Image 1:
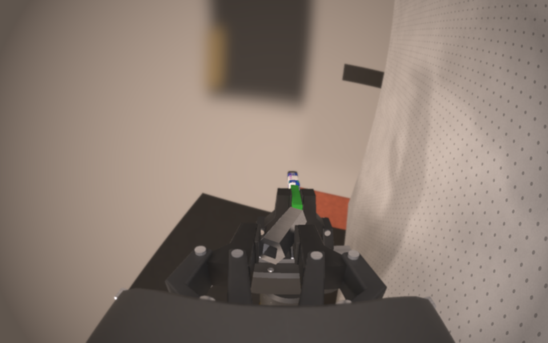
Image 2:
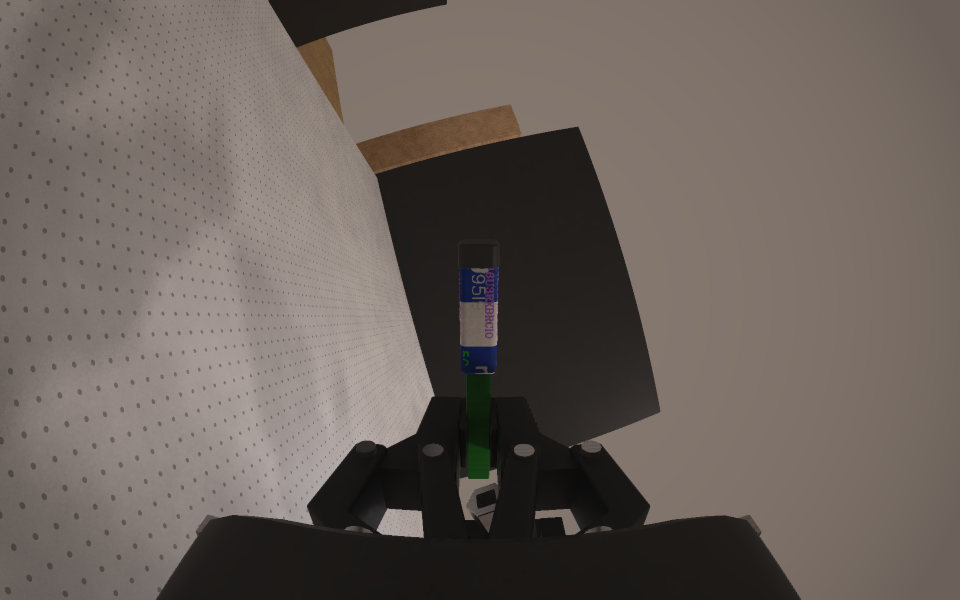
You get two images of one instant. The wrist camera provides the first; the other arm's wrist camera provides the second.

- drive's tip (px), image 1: [297, 209]
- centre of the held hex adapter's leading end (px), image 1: [294, 217]
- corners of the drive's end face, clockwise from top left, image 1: [292, 204], [302, 205], [301, 213], [292, 213]
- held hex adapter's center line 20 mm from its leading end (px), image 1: [282, 234]
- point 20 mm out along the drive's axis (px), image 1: [299, 225]
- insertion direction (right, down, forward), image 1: [0.03, -0.30, 0.95]
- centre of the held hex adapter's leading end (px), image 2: [486, 498]
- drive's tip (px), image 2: [478, 471]
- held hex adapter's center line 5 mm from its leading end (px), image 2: [491, 507]
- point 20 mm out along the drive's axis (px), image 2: [478, 514]
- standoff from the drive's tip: 13.5 mm
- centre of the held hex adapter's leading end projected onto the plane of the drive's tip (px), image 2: [486, 469]
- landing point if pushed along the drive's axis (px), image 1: [293, 207]
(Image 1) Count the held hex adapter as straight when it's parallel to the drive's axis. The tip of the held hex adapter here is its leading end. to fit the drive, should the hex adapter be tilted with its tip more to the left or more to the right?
left
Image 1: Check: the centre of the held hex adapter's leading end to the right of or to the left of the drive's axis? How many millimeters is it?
2.3 mm left
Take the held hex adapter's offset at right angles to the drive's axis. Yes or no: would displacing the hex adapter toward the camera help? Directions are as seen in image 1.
No
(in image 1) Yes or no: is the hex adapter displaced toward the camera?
Yes
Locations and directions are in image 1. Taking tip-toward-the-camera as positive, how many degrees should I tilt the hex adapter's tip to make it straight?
5 degrees
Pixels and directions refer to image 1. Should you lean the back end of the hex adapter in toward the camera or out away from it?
away
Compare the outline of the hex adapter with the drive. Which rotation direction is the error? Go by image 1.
Clockwise
